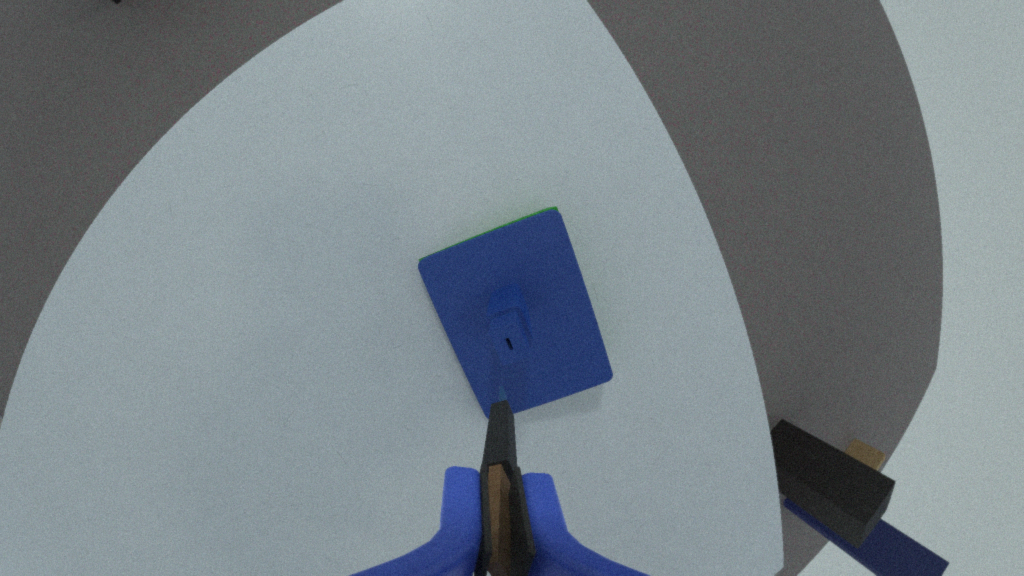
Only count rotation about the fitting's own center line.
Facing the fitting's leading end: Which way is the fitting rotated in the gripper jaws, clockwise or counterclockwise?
Clockwise
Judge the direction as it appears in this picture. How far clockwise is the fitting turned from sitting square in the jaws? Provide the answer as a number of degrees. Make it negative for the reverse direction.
-28.5
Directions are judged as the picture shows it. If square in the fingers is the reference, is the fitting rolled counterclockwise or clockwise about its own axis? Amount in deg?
Counterclockwise, 28.5°
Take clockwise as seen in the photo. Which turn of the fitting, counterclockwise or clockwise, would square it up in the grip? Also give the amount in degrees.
Clockwise, 28.5°
